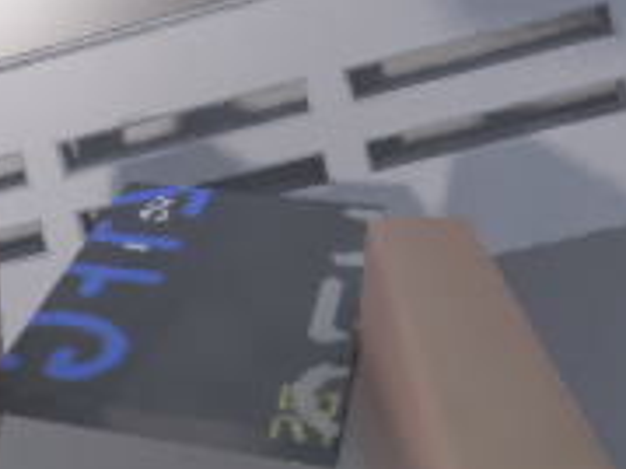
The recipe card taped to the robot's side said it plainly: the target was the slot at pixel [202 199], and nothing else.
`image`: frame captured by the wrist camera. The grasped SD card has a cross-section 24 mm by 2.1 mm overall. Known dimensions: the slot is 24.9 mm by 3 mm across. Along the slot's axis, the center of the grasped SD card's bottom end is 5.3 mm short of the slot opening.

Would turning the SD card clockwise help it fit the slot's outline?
No.
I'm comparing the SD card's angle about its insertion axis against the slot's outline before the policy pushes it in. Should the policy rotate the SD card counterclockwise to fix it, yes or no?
Yes.
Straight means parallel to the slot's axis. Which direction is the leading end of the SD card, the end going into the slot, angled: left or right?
right
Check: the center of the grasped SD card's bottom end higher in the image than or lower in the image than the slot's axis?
higher
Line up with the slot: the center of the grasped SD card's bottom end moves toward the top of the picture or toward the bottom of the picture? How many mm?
1.3 mm down
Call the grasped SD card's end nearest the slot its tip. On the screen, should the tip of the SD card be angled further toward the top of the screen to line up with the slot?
No
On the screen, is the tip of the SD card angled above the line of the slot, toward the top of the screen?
Yes
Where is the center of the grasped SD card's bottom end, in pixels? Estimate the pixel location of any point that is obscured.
(252, 202)
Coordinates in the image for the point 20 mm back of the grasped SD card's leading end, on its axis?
(197, 324)
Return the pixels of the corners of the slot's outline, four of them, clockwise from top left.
(78, 215), (322, 154), (330, 184), (86, 243)
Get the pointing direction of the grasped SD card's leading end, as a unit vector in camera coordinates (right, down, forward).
[0.28, -0.30, 0.91]
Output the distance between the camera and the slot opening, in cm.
10.6 cm
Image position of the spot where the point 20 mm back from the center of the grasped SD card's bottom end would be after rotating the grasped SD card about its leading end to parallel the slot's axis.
(245, 274)
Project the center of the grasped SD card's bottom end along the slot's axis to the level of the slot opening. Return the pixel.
(254, 188)
